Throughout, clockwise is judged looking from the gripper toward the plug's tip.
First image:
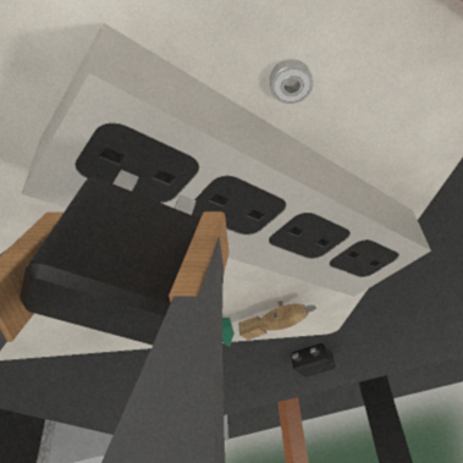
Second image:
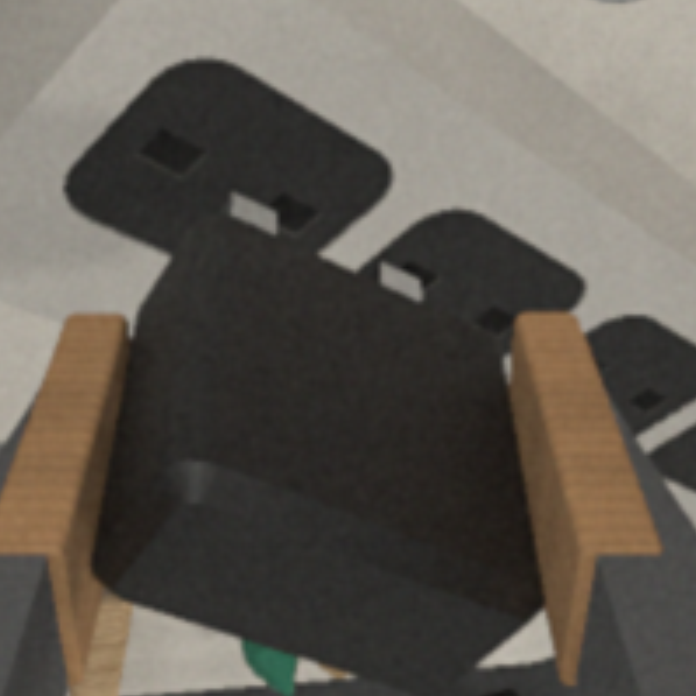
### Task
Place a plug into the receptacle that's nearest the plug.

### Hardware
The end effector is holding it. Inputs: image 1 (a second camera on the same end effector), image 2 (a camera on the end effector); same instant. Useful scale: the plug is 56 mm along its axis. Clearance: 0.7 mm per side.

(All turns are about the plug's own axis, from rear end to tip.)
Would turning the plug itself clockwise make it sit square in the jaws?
No
